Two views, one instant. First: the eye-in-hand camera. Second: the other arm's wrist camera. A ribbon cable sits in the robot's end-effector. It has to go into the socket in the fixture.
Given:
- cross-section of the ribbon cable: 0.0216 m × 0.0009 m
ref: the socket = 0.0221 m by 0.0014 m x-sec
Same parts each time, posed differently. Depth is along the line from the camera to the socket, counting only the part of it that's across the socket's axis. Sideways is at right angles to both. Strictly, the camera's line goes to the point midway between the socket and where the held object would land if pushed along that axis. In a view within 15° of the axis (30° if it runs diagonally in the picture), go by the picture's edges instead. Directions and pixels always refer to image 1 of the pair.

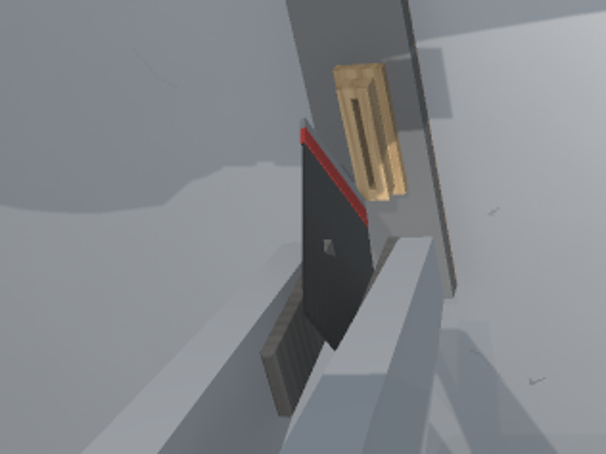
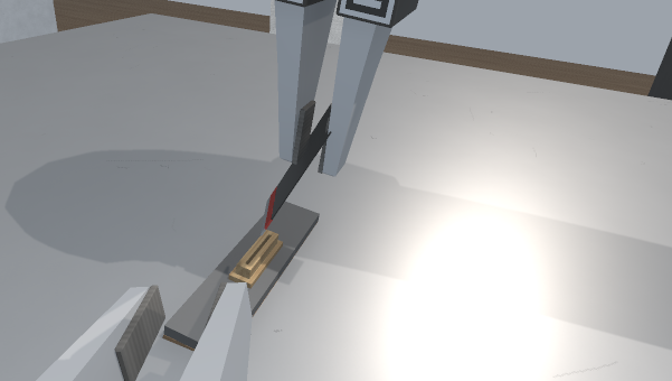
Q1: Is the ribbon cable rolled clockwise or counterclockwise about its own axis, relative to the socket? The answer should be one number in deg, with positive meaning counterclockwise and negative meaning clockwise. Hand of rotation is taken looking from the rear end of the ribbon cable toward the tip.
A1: 21
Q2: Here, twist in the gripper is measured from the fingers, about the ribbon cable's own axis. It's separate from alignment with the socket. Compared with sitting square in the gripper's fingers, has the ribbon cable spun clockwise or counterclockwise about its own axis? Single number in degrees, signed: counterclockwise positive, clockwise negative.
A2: 21
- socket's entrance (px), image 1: (363, 146)
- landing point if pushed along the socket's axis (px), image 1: (353, 126)

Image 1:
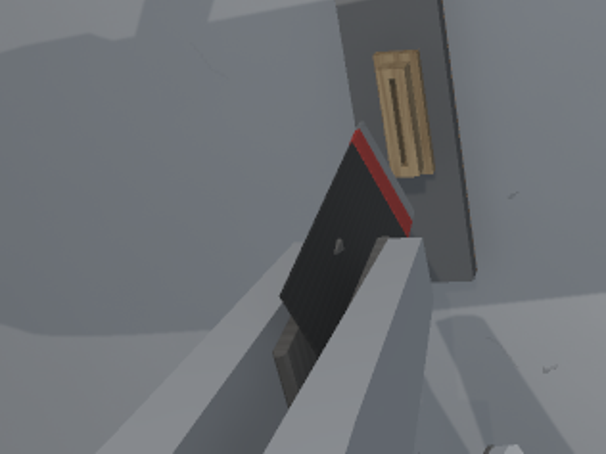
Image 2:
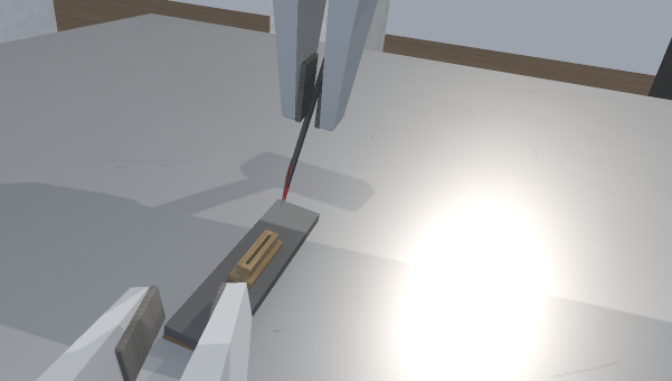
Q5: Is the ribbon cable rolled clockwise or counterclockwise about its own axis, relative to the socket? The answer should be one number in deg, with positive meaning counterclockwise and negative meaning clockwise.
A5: 20
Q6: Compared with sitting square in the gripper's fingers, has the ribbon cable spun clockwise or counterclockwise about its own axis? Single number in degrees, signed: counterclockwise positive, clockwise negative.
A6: 20
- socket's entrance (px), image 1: (398, 124)
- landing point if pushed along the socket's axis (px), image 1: (422, 108)

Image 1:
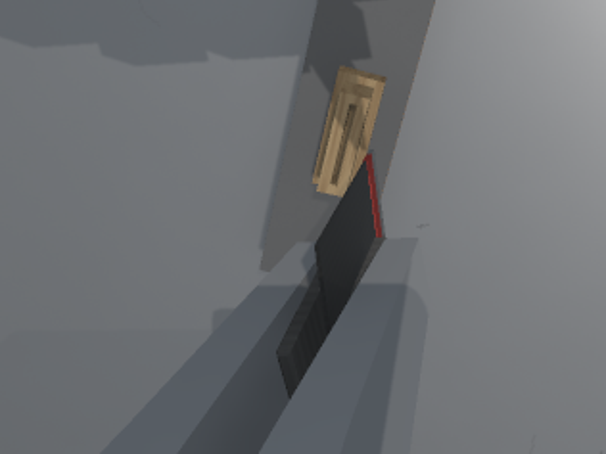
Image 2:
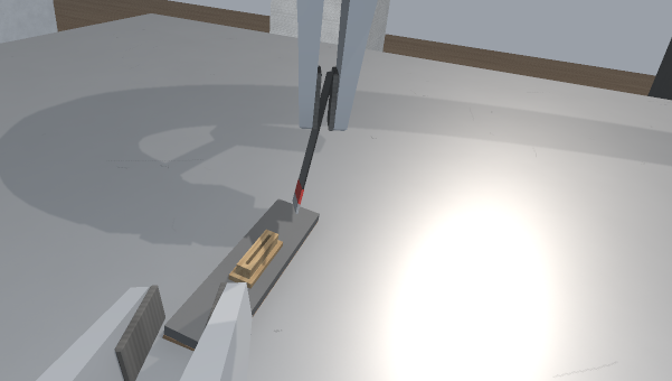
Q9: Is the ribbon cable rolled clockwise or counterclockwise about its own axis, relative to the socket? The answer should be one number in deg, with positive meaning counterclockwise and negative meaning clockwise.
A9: 23
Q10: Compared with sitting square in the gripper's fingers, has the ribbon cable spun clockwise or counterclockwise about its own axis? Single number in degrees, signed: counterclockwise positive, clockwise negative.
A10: 3
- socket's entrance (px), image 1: (342, 146)
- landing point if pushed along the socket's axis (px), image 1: (397, 138)

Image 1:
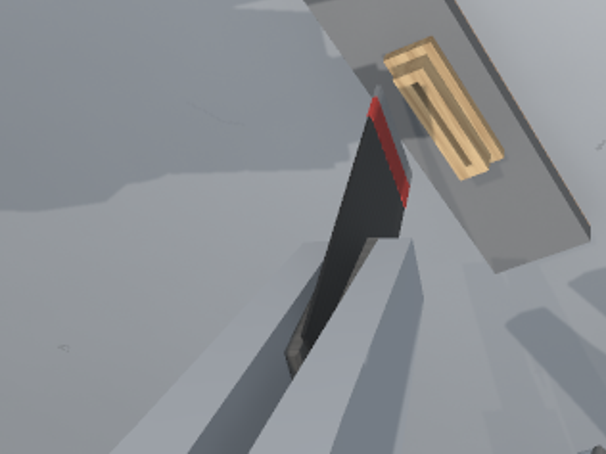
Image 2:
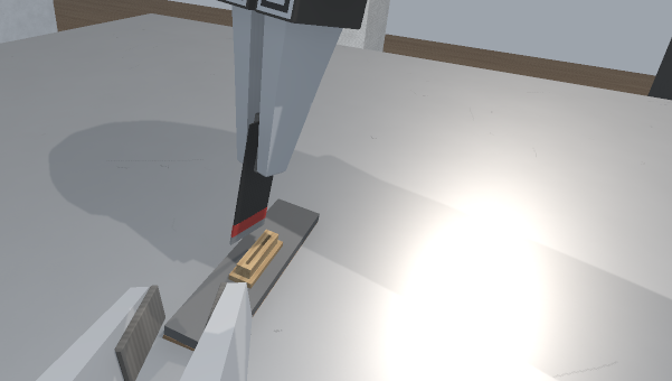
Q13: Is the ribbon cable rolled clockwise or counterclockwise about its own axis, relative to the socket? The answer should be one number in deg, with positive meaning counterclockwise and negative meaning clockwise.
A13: -14
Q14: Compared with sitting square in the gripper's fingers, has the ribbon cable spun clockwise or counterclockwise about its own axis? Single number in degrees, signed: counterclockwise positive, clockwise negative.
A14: 5
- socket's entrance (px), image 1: (442, 126)
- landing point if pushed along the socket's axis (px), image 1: (396, 125)
